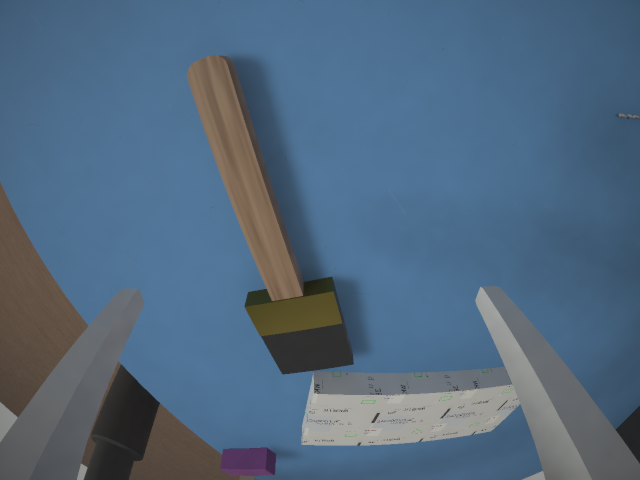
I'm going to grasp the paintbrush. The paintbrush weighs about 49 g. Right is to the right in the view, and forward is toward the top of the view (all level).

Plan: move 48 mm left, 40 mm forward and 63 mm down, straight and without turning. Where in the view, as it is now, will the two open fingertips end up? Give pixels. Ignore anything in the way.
(98, 135) and (317, 113)

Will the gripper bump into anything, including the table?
No.
